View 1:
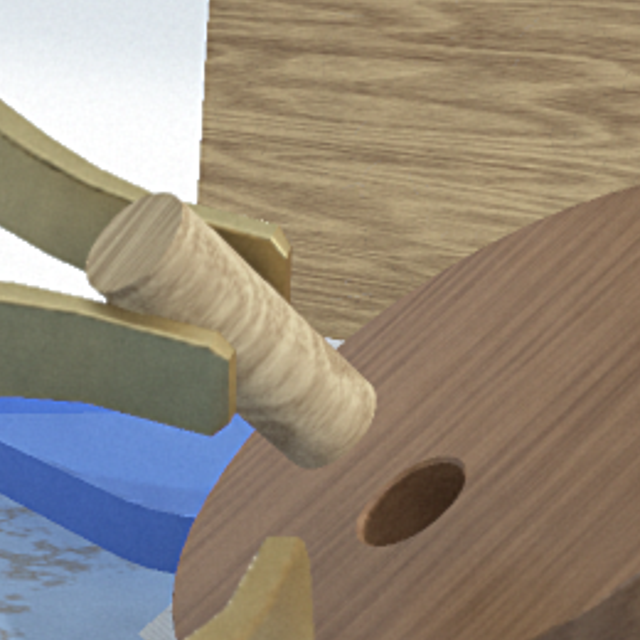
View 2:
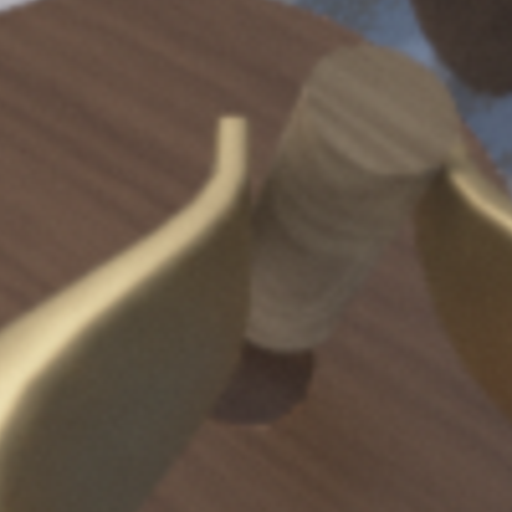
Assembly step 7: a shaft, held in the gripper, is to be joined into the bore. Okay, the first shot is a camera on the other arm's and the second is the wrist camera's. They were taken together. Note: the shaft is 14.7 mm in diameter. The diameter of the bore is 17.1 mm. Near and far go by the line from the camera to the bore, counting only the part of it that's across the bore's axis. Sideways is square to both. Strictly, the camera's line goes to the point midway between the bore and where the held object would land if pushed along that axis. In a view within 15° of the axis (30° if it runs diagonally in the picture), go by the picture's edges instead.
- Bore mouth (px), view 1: (410, 500)
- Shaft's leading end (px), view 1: (330, 422)
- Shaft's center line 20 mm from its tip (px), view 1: (234, 333)
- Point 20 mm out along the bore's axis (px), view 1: (332, 394)
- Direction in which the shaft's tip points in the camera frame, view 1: [0.51, 0.49, 0.71]
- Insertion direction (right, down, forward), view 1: [0.49, 0.70, 0.52]
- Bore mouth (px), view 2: (248, 361)
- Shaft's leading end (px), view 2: (280, 293)
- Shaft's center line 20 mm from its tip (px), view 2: (327, 207)
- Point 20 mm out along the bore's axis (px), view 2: (239, 296)
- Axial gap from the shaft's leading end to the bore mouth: 18.8 mm
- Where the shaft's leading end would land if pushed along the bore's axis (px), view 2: (285, 354)
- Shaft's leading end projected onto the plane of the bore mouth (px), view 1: (405, 522)
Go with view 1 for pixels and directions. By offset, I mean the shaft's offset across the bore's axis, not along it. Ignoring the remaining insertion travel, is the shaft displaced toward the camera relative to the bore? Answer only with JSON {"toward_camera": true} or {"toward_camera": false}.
{"toward_camera": true}
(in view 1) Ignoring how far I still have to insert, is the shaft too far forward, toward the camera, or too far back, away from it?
It's too far forward.
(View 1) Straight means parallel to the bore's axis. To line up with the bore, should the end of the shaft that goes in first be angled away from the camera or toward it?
toward
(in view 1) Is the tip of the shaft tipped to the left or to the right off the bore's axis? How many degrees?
9 degrees right
